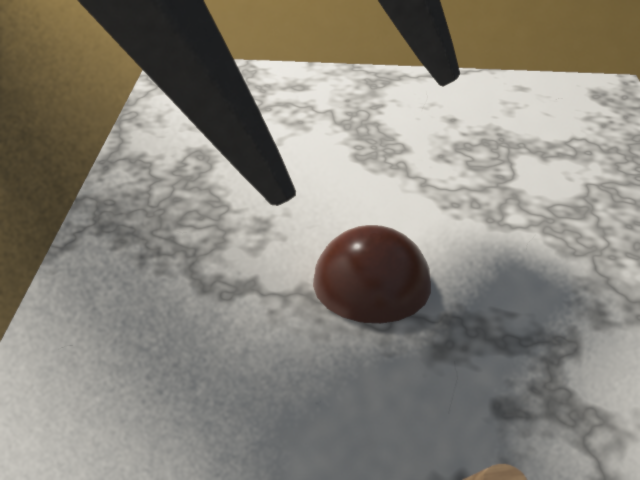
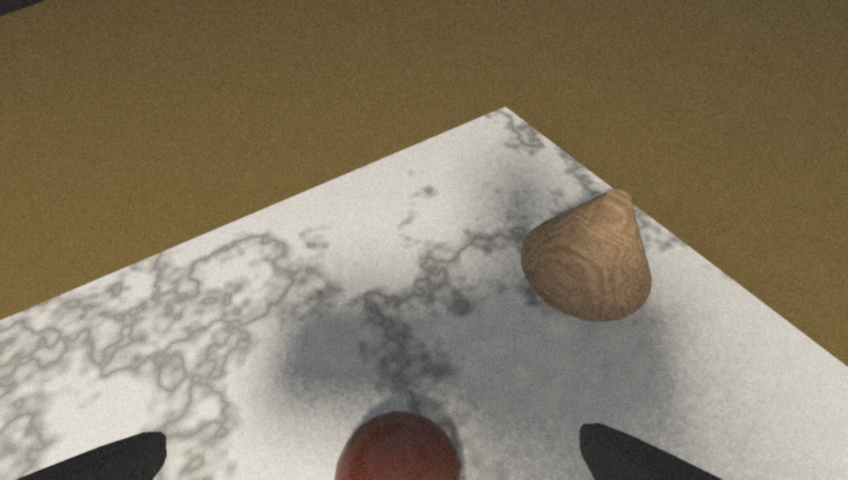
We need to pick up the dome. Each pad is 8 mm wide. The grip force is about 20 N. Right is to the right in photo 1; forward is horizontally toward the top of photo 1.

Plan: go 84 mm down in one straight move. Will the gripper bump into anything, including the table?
Yes.
